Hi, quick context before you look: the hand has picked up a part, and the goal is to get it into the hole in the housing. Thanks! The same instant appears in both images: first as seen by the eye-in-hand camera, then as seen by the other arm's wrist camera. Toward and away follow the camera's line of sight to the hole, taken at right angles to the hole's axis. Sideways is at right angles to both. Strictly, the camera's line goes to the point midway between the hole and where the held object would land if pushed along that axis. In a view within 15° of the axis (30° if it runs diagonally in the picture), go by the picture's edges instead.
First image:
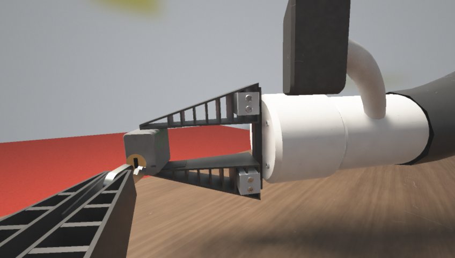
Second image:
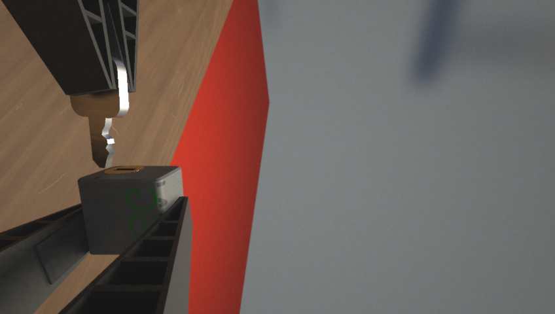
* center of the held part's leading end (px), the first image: (144, 169)
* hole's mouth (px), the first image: (136, 163)
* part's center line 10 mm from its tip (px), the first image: (137, 174)
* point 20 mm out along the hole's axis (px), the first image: (120, 175)
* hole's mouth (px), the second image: (125, 169)
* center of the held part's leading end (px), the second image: (105, 167)
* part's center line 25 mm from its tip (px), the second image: (99, 103)
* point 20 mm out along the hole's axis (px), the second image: (119, 122)
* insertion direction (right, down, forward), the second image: [0.00, 0.98, 0.19]
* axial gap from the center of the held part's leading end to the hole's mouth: 3 mm
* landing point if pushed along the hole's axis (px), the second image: (106, 173)
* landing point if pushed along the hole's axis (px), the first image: (145, 167)
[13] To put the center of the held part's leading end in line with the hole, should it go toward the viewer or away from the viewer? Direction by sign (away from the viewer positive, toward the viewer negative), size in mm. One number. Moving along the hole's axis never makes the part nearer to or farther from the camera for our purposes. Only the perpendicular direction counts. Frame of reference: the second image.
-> 3
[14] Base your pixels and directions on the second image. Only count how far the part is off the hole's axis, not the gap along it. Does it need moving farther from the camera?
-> Yes.
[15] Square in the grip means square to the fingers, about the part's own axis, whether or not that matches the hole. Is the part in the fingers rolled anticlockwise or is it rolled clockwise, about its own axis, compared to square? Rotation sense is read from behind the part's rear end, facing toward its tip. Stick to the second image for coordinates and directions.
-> clockwise
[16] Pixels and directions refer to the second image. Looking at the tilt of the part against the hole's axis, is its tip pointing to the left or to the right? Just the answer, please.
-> left
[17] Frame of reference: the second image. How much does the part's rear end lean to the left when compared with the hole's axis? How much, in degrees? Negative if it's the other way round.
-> -2
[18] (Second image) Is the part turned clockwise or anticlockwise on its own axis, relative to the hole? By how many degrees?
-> clockwise, 11°
